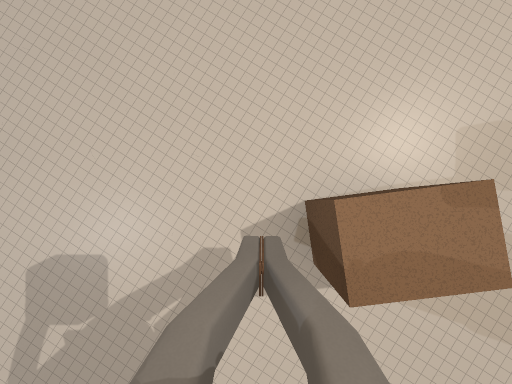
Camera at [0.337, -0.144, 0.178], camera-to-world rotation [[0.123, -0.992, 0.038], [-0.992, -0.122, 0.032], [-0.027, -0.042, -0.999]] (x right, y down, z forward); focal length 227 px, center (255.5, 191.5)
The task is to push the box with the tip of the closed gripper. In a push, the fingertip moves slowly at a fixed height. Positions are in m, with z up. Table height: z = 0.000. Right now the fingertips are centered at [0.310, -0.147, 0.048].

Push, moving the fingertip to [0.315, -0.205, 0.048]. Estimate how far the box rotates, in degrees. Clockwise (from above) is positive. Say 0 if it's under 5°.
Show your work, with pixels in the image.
The push goes from [261, 250] to [364, 255].
In the image, it goes mostly right.
The center of mass is at [380, 232]. Projected to the push's height, it's at [391, 235].
The push's line passes below the center of mass.
Pushing right, below the center of mass, turns it counterclockwise.
Answer: -18

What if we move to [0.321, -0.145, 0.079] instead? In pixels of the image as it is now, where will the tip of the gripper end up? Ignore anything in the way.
[259, 240]

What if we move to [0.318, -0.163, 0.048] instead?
[291, 239]

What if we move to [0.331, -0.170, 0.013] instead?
[296, 214]

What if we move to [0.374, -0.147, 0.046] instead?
[275, 140]
